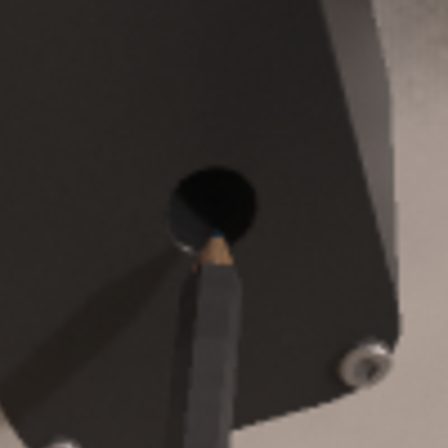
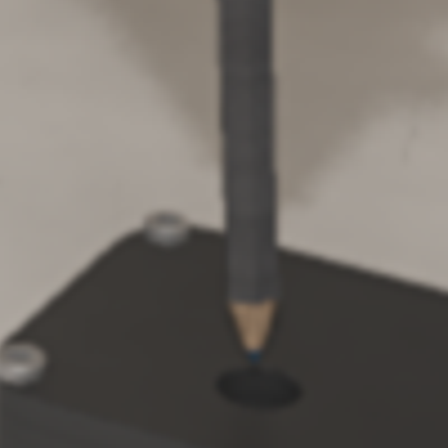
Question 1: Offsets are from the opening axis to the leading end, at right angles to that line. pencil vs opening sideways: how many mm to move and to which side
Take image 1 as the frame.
1.0 mm, left

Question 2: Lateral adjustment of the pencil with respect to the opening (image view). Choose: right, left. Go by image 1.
Left

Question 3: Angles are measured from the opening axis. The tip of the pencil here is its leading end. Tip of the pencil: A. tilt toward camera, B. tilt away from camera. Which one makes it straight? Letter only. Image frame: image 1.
B

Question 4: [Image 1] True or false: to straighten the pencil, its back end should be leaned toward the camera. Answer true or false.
true

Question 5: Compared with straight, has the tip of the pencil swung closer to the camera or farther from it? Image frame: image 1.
closer
